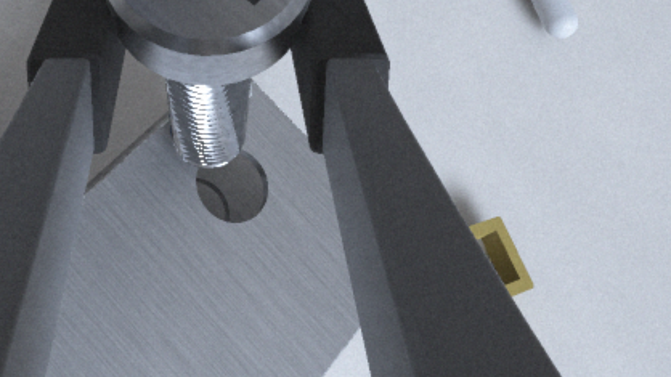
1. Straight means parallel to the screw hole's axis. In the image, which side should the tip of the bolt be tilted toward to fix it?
Left

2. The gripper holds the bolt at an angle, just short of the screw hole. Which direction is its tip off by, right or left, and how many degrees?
Right, 18 degrees

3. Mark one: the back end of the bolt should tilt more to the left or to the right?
right

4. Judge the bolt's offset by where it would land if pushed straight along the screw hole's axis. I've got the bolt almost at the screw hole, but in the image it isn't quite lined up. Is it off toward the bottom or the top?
top

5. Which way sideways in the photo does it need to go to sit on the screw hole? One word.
right

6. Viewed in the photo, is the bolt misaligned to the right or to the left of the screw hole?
Left

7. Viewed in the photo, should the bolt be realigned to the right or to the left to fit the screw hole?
Right
